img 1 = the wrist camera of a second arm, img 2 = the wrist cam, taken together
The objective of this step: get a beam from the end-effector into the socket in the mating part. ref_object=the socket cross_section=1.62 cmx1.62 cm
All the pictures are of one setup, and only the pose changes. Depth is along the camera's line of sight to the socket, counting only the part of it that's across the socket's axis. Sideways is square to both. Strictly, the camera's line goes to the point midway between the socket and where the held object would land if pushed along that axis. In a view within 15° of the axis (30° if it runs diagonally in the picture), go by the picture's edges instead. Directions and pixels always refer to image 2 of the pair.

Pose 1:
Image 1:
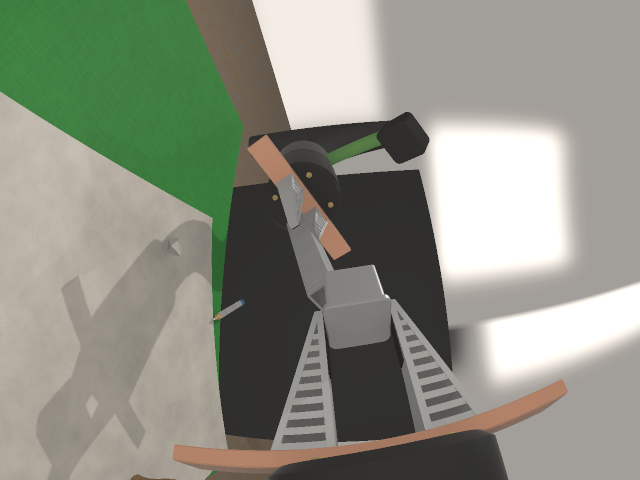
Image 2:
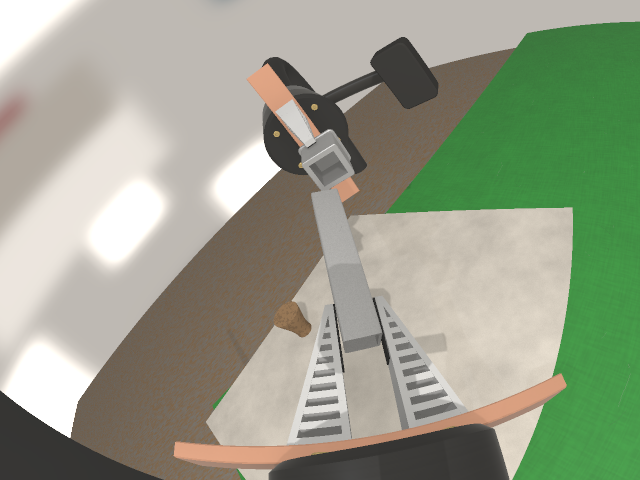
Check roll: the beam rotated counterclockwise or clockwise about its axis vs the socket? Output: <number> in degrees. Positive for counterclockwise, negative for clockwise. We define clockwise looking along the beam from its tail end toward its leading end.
-25

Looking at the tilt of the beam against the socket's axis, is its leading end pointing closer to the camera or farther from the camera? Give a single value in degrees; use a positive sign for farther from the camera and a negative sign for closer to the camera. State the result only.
-10

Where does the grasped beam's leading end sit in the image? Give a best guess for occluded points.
[325, 200]

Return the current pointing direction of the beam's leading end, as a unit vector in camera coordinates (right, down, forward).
[-0.16, -0.74, 0.65]

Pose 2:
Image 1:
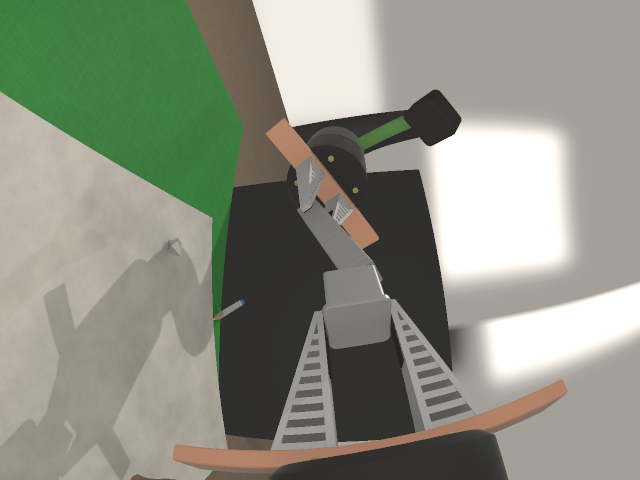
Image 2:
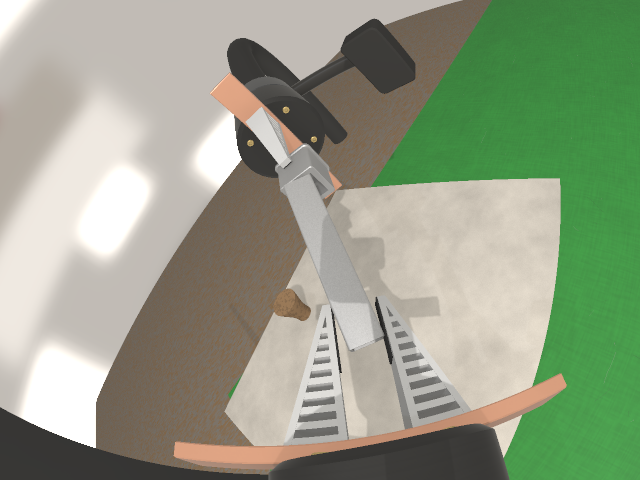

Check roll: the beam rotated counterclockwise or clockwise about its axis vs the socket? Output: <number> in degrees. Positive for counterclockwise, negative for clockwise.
-21

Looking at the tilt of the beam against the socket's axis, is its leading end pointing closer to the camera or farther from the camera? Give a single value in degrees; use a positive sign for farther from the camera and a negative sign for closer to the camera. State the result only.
-14

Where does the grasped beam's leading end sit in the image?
[300, 187]

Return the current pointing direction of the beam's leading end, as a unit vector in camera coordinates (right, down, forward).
[-0.35, -0.82, 0.46]

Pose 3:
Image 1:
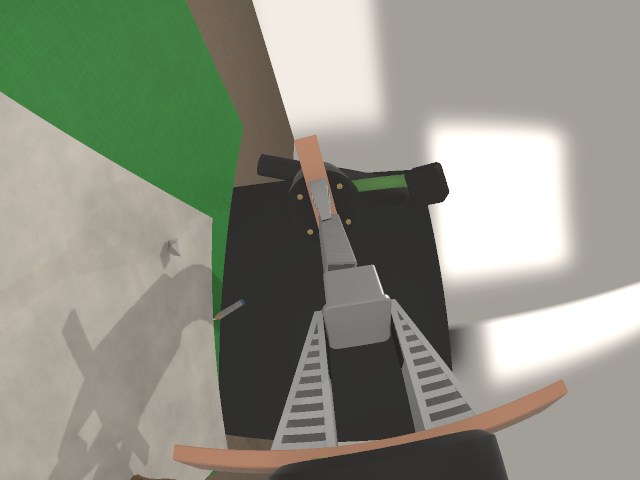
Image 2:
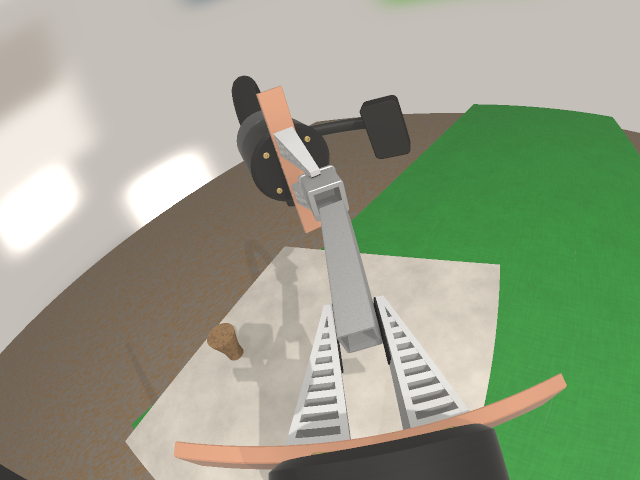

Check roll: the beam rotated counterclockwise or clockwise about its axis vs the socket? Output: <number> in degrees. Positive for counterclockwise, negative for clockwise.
8

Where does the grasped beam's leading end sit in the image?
[334, 213]

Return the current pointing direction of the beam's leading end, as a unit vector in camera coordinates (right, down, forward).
[-0.08, -0.63, 0.77]

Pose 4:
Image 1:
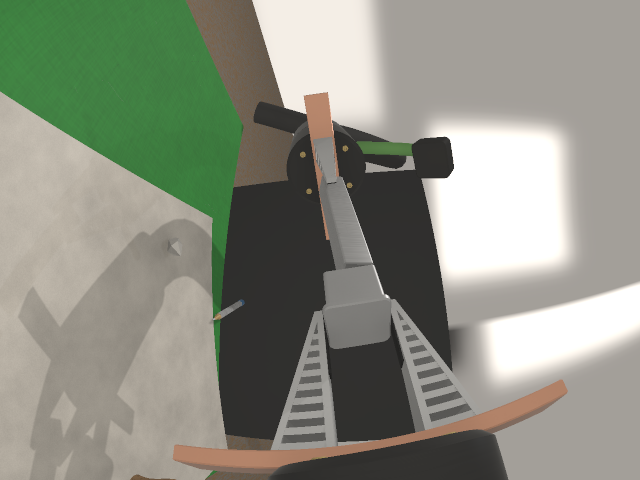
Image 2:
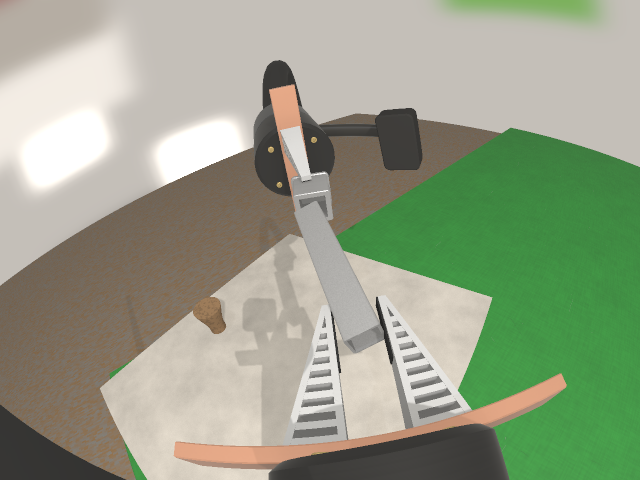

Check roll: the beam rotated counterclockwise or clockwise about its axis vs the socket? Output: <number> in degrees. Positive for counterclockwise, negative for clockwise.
16

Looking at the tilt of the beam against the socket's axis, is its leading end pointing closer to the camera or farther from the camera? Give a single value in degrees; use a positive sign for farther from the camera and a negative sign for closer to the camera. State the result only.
-2

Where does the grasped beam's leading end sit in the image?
[310, 215]

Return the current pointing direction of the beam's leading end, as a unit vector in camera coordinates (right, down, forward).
[-0.28, -0.62, 0.73]

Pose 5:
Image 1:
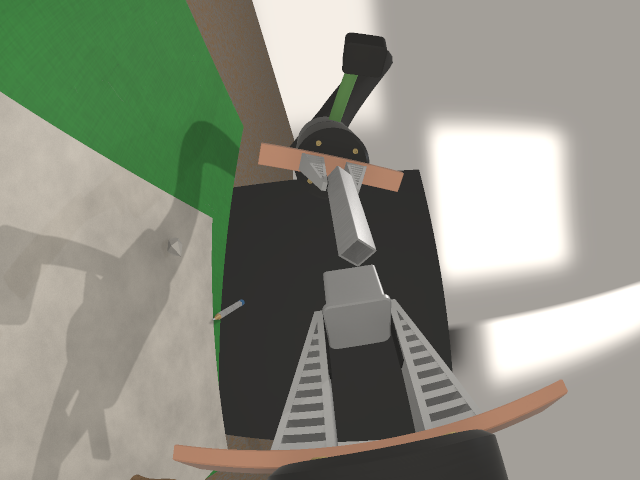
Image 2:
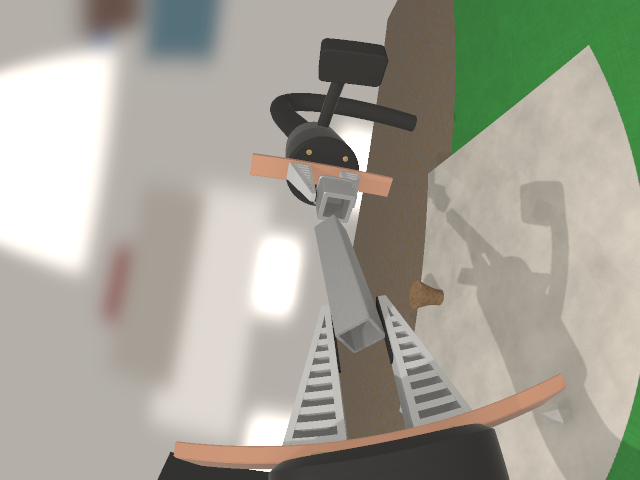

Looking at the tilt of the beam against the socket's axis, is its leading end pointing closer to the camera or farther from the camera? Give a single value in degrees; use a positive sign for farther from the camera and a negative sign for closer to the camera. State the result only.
9

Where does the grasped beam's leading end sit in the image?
[330, 229]

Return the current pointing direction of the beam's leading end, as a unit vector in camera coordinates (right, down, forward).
[-0.11, -0.50, 0.86]

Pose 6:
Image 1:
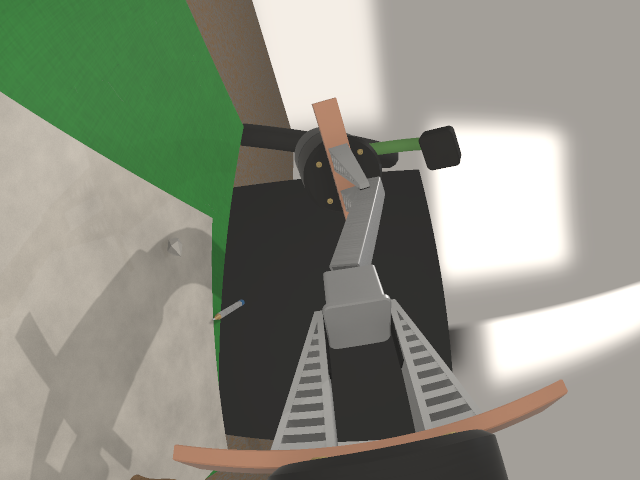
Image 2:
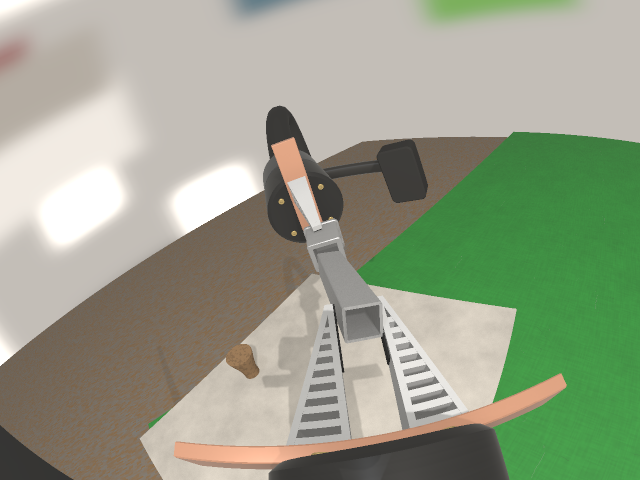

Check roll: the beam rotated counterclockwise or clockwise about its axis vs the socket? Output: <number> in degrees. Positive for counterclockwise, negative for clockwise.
-12

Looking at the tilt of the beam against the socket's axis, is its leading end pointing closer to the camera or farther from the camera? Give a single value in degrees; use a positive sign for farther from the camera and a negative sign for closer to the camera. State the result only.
21

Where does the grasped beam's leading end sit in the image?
[329, 263]

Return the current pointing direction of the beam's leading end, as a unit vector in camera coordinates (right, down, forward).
[-0.11, -0.18, 0.98]
